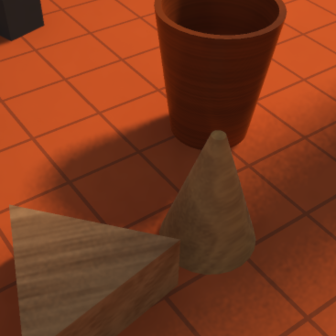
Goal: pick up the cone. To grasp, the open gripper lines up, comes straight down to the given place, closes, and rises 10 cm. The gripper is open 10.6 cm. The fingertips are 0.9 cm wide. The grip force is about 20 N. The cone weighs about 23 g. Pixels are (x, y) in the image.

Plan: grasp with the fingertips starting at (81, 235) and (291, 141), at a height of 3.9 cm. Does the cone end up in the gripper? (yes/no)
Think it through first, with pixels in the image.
Way in: clear.
The fingers overlap it by 2.2 cm from their tips.
Width at the pads: 1.9 cm
Once gripped, the pads press on it about 20° from head-on.
Weight: about 23 g
Center of mass: (210, 210), 0.0 cm horizontally from the middle of where it's gripped
The pads can hold that.
Answer: yes
